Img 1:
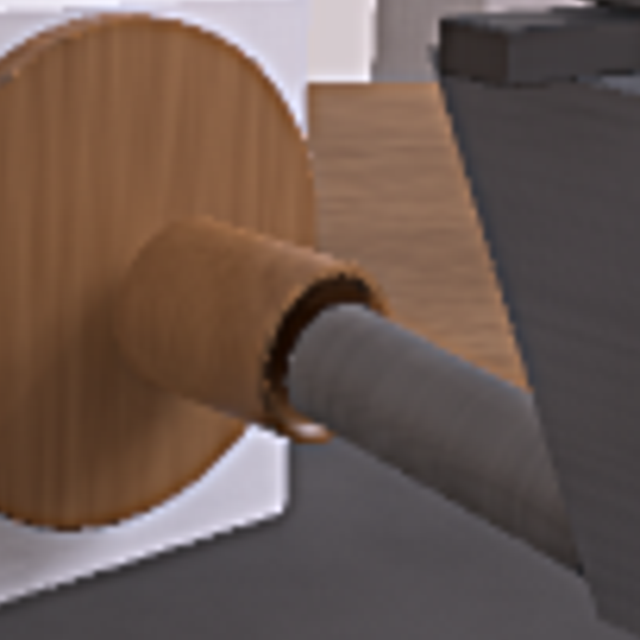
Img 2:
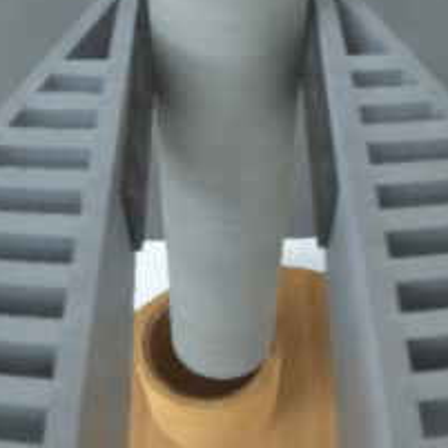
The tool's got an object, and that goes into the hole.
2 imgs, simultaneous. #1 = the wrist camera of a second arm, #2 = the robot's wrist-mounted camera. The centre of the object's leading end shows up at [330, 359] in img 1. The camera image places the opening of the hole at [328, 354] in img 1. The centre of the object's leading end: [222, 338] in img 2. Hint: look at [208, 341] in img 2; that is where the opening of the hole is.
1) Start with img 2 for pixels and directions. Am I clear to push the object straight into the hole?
No. Swing the object's tail end 6° nearer to the camera, pivoting on its tip. Shift the object 3 mm to the left. Then push it straight in.
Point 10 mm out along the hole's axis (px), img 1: [375, 371]
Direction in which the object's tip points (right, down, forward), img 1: [-0.74, -0.33, 0.59]
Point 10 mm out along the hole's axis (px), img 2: [206, 321]
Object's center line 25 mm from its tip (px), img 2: [224, 264]
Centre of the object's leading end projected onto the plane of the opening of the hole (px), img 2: [223, 344]
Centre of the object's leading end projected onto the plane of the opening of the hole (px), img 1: [315, 354]
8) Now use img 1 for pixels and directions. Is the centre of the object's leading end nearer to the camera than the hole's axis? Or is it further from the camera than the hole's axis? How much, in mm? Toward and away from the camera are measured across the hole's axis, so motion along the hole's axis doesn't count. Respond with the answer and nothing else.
Nearer, 3 mm
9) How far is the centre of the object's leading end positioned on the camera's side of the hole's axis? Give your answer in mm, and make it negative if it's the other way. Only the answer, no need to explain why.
3
